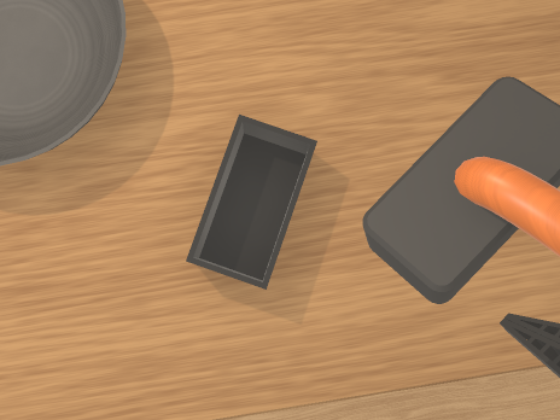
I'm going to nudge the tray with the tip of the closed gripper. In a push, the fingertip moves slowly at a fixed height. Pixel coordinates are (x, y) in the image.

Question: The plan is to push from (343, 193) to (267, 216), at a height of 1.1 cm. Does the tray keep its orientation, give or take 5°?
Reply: No.

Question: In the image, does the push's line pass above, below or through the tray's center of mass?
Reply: Below it

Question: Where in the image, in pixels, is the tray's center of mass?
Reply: (252, 204)

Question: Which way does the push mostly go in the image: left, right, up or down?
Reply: left
